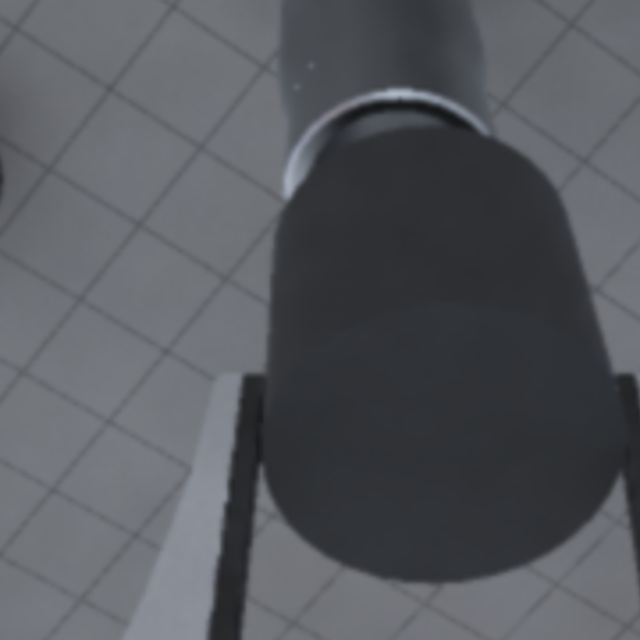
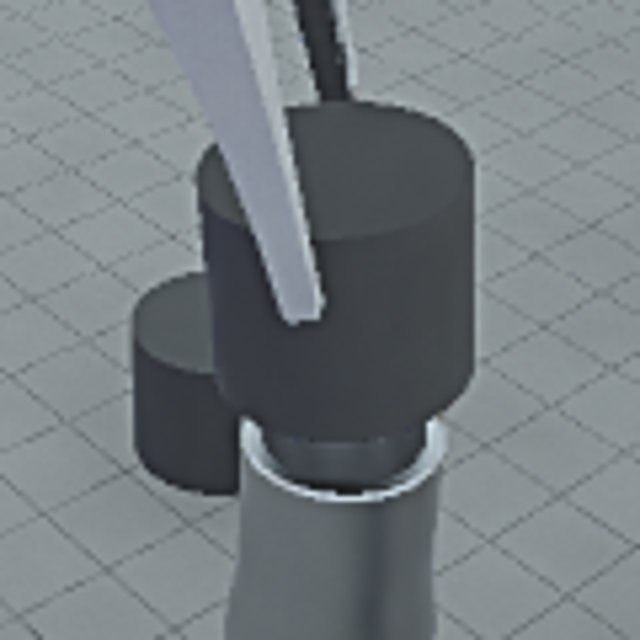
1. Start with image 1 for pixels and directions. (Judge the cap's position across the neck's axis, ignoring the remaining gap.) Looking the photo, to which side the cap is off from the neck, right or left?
Right

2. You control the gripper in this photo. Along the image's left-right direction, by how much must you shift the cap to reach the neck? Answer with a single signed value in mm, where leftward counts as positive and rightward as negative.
+2.1 mm

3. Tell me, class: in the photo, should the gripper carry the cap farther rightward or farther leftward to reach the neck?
It should carry it farther leftward.

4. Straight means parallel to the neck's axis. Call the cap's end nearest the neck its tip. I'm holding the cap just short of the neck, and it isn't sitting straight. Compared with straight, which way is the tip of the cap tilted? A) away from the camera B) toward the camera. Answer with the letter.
B
